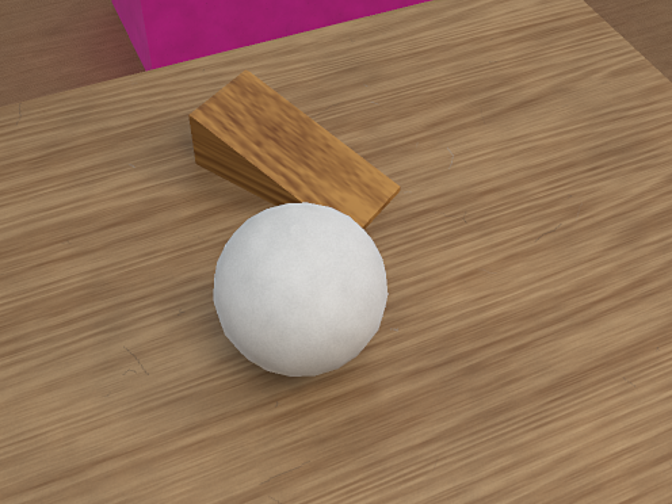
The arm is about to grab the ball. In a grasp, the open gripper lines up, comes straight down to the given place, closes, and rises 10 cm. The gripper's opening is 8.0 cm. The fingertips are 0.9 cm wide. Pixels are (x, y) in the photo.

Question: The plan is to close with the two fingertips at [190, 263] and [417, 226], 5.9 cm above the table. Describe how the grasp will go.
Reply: It slips out of the fingers as they lift.
